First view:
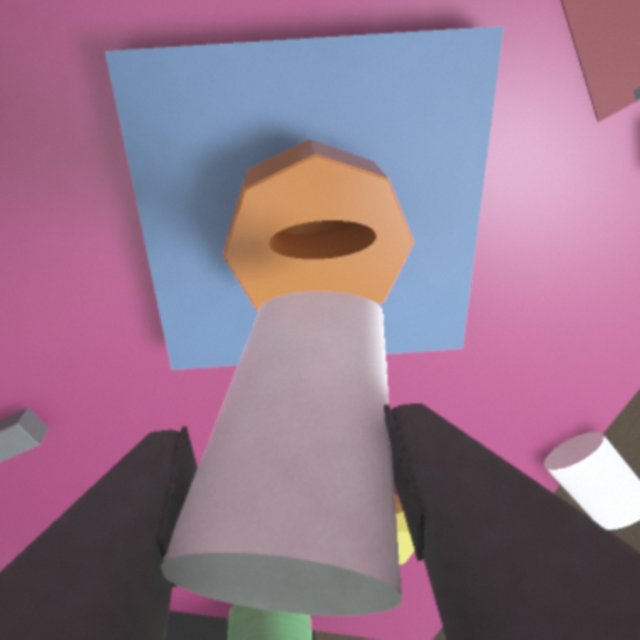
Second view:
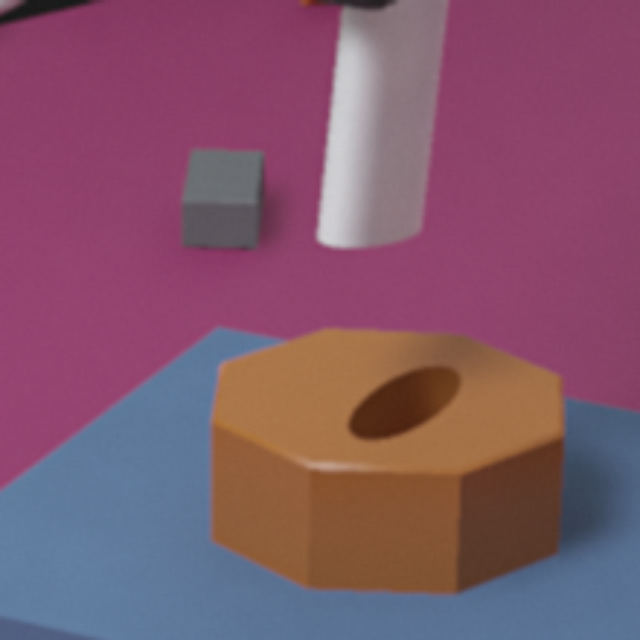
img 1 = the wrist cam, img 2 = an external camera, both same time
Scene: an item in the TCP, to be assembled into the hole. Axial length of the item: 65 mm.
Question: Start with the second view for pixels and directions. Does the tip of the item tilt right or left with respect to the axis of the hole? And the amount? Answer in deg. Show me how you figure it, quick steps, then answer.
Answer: Tip at (370, 231)
30 mm back along its center line: (392, 40)
If it were straight, that would be at (375, 47)
The difference has a component of 16.7 px right
At about 6.45 px/mm, that's 16.7 / 6.45 = 2.6 mm
Its back end leans asin(2.6 / 30) = 5° that way, so its tip points left
=> Left, 5°
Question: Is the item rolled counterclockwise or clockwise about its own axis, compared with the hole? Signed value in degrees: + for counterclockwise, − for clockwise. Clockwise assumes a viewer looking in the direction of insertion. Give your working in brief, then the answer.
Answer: Across its tip, its midline runs from (334, 224) to (406, 238)
Matched to the hole, that would run from (335, 224) to (405, 238)
So it's rolled about 2° counterclockwise
=> +2
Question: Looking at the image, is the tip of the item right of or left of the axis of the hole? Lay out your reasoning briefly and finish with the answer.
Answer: Tip at (370, 231), hole at (405, 402)
Gap along the axis ≈ 25.9 mm
Pushed straight in, it lands at (366, 383)
Its miss has a component of 39.4 px left
Scale that way ≈ 6.2 px/mm
Offset = 39.4 / 6.2 = 6.4 mm
=> Left
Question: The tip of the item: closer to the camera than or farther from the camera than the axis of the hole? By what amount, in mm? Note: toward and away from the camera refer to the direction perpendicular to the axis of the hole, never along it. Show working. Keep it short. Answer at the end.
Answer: The second view: tip at (370, 231), hole at (405, 402)
The first view: tip at (319, 311), hole at (322, 240)
Let g be the gap along the axis, d the offset away from the second view's camera, and s the offset to the right in the second view
s ≈ -6.3 mm
In the second view it looks 26.7 mm out along the axis: 0.92 g + 0.39 d = 26.7
In the first view it looks -5.9 mm across the axis (right is positive): -0.98 d - 0.19 s = -5.9
Solving: g = 26.0 mm, d = 7.2 mm
=> Farther, 7.2 mm
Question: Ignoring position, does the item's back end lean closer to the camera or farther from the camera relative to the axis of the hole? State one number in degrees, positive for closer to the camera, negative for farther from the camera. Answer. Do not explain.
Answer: -10
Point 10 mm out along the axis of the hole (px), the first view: (326, 254)
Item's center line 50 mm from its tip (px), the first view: (291, 482)
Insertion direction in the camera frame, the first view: [-0.04, -0.41, 0.91]
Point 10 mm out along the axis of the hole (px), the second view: (407, 344)
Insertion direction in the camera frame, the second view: [-0.04, 0.86, 0.50]
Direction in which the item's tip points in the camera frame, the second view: [-0.13, 0.93, 0.34]
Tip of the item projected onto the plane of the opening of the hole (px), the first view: (310, 265)
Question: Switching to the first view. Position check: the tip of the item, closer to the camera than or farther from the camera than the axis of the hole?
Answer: Farther
